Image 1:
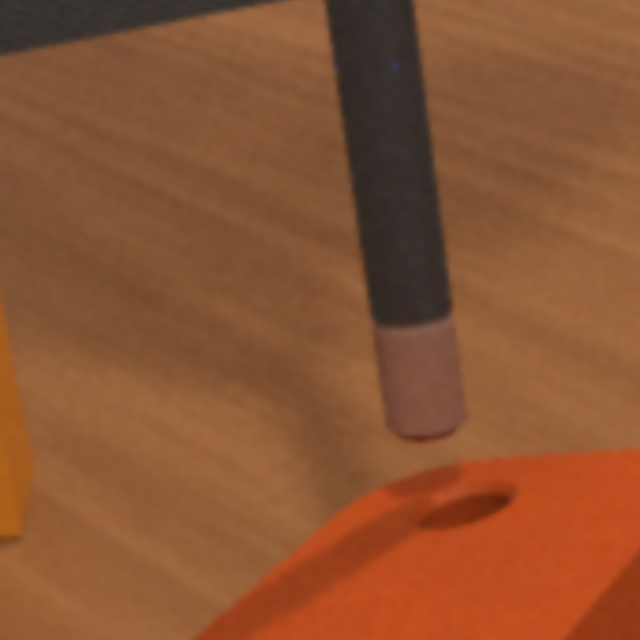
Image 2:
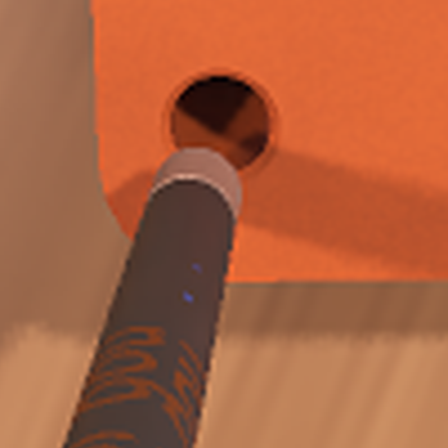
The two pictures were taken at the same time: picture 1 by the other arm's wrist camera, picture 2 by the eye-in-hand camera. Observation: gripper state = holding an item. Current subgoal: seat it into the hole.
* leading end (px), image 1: (428, 431)
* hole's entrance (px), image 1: (463, 505)
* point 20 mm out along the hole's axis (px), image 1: (400, 309)
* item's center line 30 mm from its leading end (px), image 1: (385, 118)
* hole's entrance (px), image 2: (220, 128)
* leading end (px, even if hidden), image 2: (197, 189)
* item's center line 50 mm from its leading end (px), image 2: (148, 378)
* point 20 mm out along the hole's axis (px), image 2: (223, 221)
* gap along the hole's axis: 0.70 cm
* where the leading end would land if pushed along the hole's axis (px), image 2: (197, 158)
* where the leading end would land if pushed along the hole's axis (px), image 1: (449, 496)

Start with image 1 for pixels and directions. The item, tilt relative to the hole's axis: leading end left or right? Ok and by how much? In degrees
left, 9°

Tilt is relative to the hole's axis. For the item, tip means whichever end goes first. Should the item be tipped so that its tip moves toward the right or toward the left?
Its tip should move toward the right.

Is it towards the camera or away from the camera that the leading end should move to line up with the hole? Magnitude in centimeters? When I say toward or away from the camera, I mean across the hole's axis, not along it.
towards, 0.32 cm
